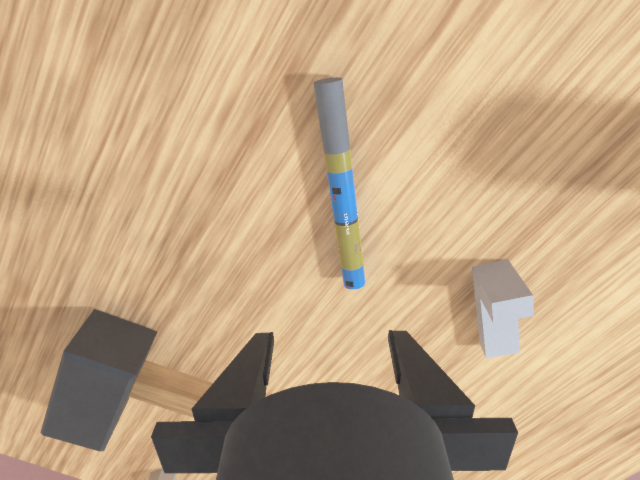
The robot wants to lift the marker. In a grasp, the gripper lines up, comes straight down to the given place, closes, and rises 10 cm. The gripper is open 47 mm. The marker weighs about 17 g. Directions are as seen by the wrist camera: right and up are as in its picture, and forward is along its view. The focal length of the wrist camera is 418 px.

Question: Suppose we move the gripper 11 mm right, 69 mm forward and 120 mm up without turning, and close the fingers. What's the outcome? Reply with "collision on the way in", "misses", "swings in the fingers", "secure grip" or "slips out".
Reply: secure grip

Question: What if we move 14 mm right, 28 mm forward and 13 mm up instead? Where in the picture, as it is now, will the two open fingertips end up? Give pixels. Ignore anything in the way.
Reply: [308, 295] and [407, 293]

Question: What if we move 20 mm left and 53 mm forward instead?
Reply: [248, 313] and [335, 312]
